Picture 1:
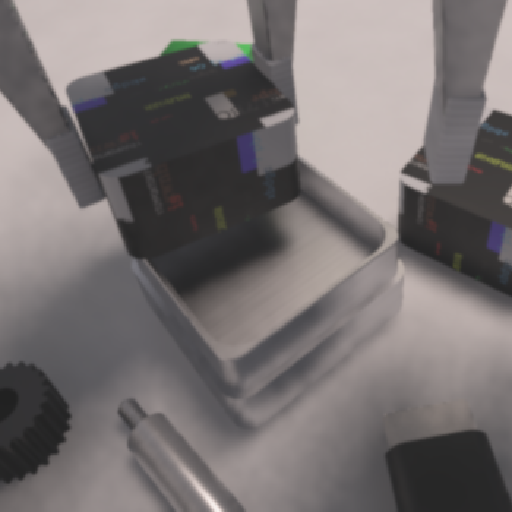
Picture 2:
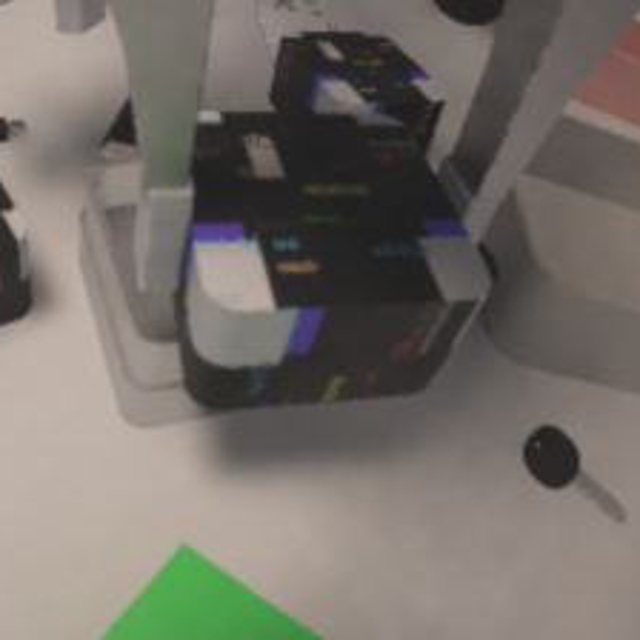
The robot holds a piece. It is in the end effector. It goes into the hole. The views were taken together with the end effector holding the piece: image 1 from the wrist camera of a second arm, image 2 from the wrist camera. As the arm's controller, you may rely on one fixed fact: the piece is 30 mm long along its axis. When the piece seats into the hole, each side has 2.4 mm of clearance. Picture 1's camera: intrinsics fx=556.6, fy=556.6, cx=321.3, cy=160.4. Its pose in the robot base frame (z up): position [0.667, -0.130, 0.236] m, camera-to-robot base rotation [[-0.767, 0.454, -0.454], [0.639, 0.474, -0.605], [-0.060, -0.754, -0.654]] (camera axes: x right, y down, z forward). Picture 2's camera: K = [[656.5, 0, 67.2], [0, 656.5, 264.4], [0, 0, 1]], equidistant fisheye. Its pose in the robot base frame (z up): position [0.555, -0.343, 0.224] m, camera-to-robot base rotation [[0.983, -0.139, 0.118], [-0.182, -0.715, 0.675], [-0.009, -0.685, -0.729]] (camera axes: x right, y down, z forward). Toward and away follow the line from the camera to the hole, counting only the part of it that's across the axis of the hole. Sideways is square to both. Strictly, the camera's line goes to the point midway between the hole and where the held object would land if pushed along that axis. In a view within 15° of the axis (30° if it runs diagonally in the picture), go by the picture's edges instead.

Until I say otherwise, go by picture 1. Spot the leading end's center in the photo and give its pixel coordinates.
[194, 176]
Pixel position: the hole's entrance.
[258, 231]
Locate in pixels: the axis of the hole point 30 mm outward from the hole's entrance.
[243, 155]
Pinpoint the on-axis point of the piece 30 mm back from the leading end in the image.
[176, 98]
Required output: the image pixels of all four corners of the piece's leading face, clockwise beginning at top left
[91, 159], [239, 110], [308, 195], [132, 266]
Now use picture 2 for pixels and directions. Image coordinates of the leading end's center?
[293, 297]
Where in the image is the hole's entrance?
[228, 228]
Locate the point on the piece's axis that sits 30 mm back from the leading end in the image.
[325, 194]
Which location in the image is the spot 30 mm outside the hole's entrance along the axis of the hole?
[248, 131]
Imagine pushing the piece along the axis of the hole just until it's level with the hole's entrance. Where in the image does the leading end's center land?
[287, 313]
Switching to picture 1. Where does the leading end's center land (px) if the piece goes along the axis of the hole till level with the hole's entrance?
[198, 189]
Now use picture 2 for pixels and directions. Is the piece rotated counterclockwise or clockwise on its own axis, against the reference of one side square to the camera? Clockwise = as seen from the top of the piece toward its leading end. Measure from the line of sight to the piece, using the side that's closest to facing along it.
counterclockwise
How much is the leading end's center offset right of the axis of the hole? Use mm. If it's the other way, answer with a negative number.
19
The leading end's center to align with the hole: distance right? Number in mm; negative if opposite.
-19
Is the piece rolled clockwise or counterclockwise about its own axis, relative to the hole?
clockwise
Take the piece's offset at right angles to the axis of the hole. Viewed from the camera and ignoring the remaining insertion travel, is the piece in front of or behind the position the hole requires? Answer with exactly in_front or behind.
in_front
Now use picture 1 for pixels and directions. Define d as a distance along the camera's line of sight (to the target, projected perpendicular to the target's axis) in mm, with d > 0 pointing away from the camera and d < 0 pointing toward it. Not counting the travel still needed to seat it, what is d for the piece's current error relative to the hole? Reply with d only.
25
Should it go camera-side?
Yes.
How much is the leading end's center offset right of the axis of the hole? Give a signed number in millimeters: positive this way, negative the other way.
-15
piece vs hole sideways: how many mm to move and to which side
15 mm, right
